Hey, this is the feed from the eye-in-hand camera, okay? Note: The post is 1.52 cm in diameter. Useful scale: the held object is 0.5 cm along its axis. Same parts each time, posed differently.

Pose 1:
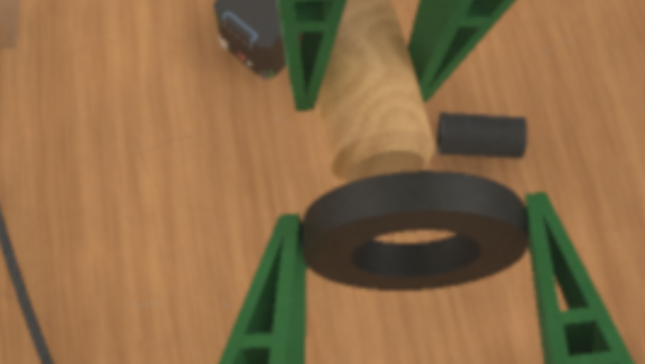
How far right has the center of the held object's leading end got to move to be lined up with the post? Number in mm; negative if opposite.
-2.1
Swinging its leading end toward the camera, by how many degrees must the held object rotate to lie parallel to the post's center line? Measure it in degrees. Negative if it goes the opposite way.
0
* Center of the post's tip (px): (386, 170)

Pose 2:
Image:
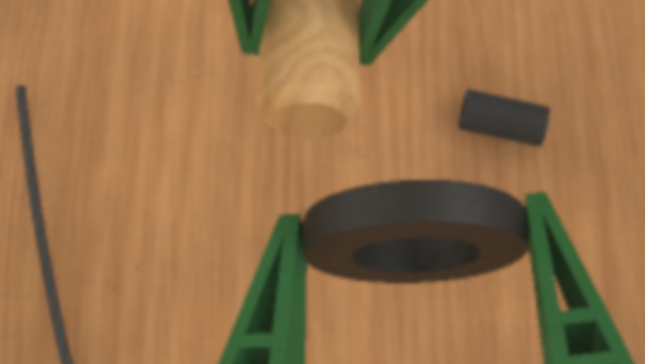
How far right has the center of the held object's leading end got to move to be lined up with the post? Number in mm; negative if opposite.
-14.7
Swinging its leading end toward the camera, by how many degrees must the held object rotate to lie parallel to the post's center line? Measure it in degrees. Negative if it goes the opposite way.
-4
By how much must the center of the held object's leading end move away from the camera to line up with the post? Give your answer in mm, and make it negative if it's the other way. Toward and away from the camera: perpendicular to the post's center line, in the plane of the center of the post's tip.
+1.8
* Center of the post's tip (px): (308, 121)

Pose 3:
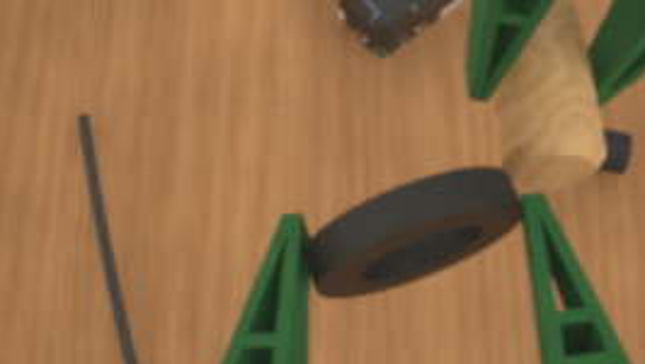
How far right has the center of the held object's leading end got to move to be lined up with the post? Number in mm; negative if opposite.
+21.1
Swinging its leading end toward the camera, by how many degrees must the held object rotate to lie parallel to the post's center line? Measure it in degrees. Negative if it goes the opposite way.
-8
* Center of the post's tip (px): (555, 173)

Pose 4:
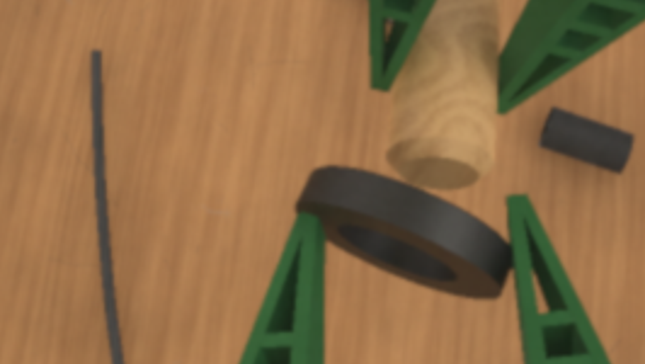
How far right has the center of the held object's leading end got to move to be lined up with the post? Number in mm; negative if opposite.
+3.2
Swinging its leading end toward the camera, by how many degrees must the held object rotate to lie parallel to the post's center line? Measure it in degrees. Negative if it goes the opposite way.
-5
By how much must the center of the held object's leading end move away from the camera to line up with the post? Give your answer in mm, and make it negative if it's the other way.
-1.8
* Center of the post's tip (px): (438, 174)

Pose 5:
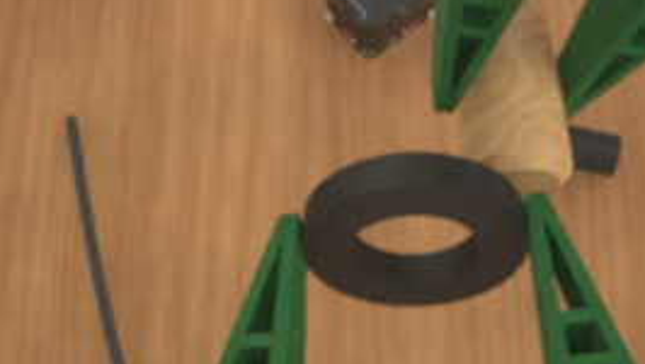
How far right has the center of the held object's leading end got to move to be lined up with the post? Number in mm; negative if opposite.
+15.0
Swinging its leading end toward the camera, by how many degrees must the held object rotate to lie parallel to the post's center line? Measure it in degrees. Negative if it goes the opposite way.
+11
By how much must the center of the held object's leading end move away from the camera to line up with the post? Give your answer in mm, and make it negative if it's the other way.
-0.5
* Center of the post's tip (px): (520, 187)

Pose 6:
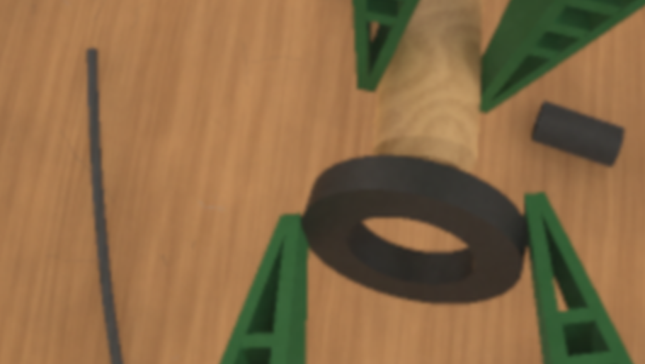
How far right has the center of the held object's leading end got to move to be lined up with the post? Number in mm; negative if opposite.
+0.2
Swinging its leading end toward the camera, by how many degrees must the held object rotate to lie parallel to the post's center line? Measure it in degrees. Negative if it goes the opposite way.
+10
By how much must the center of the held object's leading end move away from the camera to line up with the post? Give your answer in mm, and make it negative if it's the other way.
+1.7
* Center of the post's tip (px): (423, 171)

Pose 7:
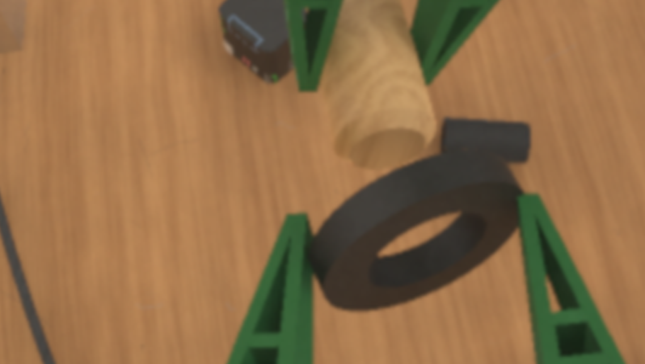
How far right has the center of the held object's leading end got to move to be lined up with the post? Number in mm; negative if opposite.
-0.8
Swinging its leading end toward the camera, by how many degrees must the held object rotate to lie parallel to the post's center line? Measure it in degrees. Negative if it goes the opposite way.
+1
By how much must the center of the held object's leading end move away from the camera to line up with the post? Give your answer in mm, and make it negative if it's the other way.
-0.8
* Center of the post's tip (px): (388, 149)

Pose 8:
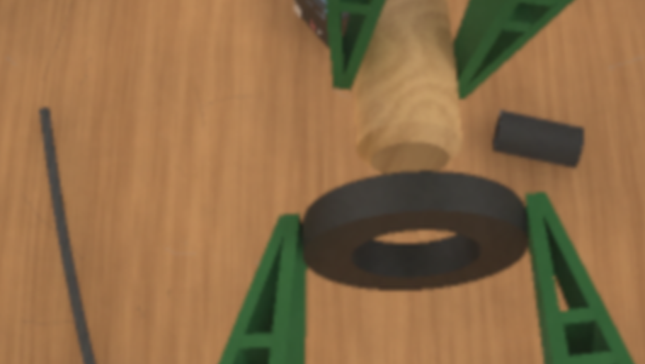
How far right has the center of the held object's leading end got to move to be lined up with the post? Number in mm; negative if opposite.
0.0
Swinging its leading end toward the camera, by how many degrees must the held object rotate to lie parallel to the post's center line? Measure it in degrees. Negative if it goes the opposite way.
0
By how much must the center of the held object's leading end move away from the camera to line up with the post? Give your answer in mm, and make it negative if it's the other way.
0.0
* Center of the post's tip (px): (410, 160)
